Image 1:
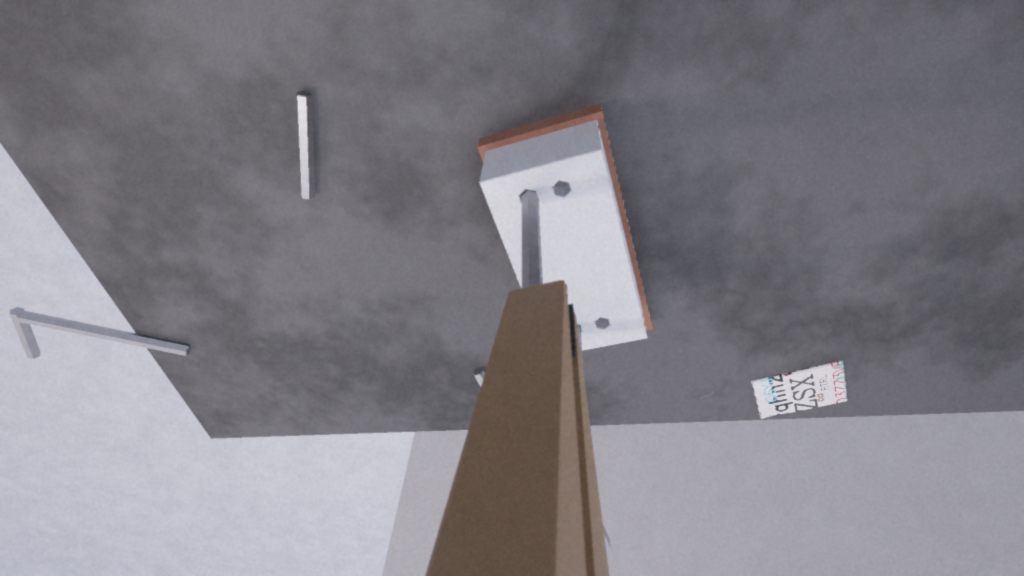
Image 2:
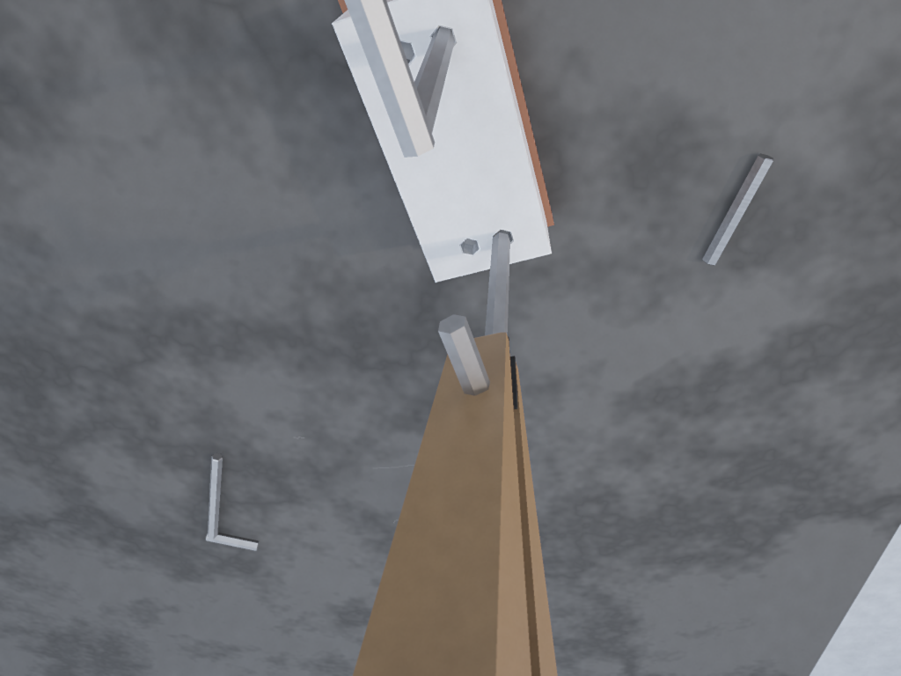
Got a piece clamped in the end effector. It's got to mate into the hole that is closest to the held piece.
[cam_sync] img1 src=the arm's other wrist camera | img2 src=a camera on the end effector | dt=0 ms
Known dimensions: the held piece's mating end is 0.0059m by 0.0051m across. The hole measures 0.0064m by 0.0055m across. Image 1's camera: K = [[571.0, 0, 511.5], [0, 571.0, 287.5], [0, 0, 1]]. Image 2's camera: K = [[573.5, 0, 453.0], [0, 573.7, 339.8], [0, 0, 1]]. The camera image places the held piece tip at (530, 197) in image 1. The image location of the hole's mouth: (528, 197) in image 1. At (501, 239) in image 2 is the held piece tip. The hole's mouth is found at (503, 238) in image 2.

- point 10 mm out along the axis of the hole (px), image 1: (527, 213)
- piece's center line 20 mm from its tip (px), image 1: (530, 229)
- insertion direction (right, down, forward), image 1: [0.05, -0.62, 0.78]
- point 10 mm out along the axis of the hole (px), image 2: (503, 254)
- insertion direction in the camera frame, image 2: [0.05, -0.62, 0.78]
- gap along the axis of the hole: 0.3 mm
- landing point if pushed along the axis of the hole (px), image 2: (501, 239)
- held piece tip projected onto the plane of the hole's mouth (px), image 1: (530, 197)
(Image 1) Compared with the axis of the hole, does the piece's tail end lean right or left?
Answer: right
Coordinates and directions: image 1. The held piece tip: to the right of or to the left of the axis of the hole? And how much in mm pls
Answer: 0.6 mm right
